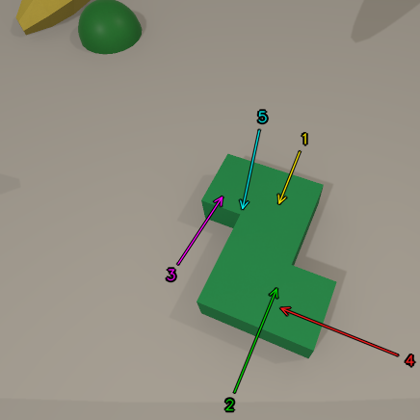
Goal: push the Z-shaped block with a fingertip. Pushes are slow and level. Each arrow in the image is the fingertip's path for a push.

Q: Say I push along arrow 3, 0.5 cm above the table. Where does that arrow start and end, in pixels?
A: From (178, 264) to (221, 197)

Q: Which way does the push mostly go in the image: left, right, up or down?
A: up

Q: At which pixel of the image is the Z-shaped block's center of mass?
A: (264, 246)

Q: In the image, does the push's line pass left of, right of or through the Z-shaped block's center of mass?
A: Left of it

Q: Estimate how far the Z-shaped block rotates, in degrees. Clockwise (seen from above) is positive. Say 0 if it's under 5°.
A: 21
